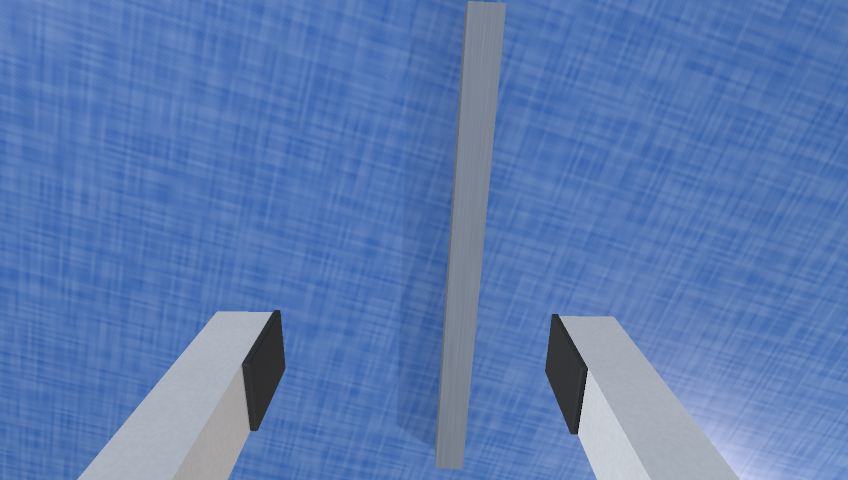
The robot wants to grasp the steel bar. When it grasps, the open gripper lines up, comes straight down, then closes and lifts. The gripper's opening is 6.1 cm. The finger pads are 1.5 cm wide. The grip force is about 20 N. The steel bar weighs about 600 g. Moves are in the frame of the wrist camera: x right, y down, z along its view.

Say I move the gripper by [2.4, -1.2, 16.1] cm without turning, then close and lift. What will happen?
It's held firmly, and lifts cleanly.

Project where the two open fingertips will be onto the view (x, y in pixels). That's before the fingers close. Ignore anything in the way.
[408, 259] and [516, 261]

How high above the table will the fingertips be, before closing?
0.7 cm
